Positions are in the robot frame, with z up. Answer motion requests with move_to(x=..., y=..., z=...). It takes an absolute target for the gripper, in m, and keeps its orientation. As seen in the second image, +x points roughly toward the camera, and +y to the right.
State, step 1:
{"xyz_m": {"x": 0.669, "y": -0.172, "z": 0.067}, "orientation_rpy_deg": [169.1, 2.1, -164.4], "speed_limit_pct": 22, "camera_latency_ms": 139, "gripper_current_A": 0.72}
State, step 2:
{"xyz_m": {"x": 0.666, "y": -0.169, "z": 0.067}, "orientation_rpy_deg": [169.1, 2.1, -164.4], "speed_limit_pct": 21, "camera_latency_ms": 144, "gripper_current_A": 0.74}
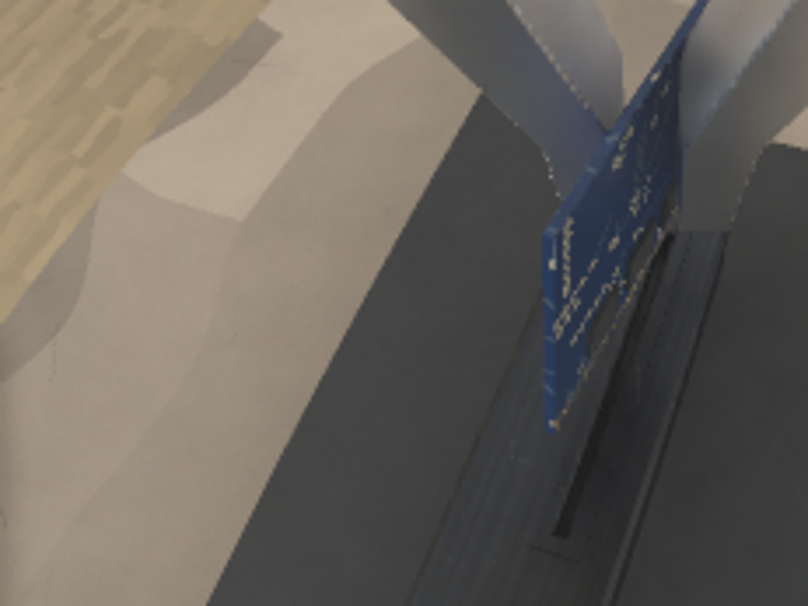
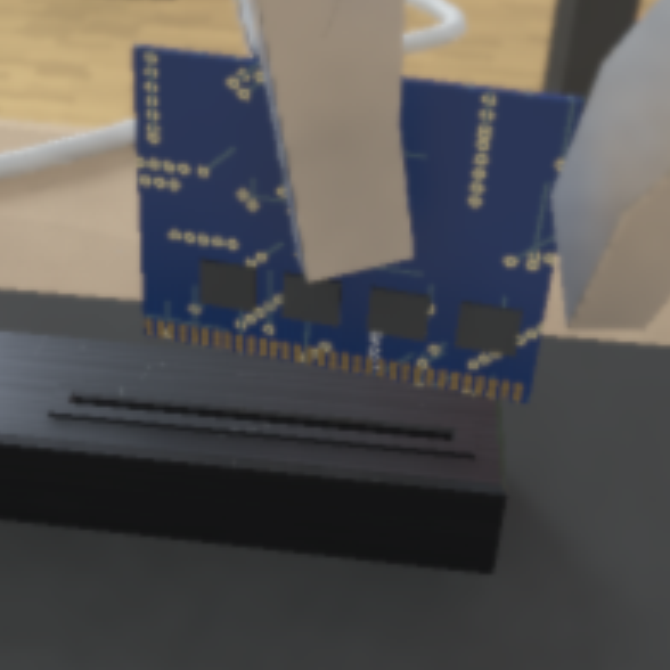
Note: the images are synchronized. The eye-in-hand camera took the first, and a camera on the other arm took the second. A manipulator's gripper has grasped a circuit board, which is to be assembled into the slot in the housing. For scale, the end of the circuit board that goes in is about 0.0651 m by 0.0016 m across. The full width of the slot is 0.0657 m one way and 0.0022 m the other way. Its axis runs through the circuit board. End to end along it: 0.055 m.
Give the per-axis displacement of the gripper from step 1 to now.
{"x": -0.003, "y": 0.003, "z": 0.000}

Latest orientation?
[169.1, 2.1, -164.4]

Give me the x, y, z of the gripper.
{"x": 0.666, "y": -0.169, "z": 0.067}

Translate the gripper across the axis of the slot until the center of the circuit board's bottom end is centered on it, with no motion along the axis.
move_to(x=0.667, y=-0.180, z=0.067)

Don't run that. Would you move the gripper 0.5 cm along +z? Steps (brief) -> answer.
Now at {"x": 0.666, "y": -0.169, "z": 0.067}
Move by {"x": 0.000, "y": 0.000, "z": 0.005}
x: 0.666 + 0.000 = 0.666
y: -0.169 + 0.000 = -0.169
z: 0.067 + 0.005 = 0.072
=> move_to(x=0.666, y=-0.169, z=0.072)
